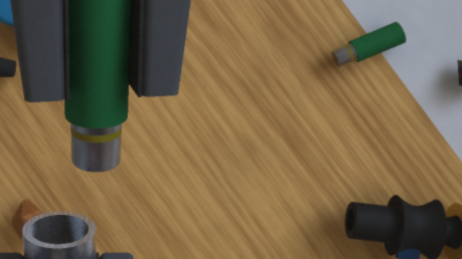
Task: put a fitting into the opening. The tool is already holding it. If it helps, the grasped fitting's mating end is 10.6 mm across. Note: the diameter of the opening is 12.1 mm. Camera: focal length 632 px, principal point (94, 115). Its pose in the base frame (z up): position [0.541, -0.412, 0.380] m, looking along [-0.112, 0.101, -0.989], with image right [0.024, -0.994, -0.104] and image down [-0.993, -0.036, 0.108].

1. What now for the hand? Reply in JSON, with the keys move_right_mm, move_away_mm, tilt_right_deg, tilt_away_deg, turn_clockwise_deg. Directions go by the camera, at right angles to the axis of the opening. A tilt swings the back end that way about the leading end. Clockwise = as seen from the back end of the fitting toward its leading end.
{"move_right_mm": -7.8, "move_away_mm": -8.8, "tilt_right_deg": 0, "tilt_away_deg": 4, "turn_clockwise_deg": 0}
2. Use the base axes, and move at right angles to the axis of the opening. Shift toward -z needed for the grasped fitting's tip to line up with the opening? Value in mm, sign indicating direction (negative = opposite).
-9.5
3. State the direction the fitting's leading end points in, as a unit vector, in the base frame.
[-0.95, 0.01, -0.30]
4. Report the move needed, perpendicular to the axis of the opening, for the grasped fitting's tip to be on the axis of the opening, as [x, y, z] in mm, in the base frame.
[-2.2, 6.5, 9.5]
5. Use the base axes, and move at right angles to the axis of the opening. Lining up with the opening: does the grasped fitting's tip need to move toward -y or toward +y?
+y
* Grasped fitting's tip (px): (95, 160)
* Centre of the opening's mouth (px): (59, 228)
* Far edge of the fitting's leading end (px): (95, 150)
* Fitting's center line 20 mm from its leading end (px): (96, 72)
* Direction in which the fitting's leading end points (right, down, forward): [-0.01, 0.92, 0.40]
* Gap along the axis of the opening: 11.3 mm
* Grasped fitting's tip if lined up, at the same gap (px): (58, 179)
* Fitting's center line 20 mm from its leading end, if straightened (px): (96, 70)
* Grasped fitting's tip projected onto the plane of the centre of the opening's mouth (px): (95, 208)
